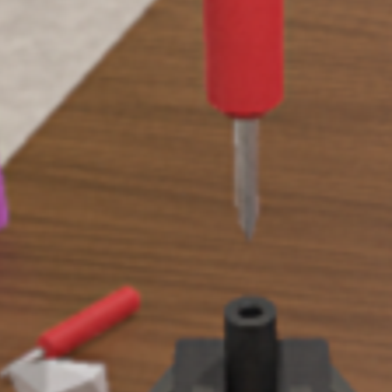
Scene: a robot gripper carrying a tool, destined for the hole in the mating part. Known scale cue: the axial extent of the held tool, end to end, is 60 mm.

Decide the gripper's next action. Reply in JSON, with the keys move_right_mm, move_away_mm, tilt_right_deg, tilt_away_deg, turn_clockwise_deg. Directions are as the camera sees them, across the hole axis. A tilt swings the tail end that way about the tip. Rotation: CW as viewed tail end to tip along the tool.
{"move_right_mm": 0.0, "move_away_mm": 0.0, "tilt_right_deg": 0, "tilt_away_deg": 0, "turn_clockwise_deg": 0}
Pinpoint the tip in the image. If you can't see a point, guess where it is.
(248, 240)
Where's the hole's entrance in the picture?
(250, 310)
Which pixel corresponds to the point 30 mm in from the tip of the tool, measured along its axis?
(242, 13)
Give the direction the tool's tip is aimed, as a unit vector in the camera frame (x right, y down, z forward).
[0.03, 0.93, 0.36]
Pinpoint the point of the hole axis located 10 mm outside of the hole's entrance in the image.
(248, 241)
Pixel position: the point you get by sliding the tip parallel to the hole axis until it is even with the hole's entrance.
(250, 310)
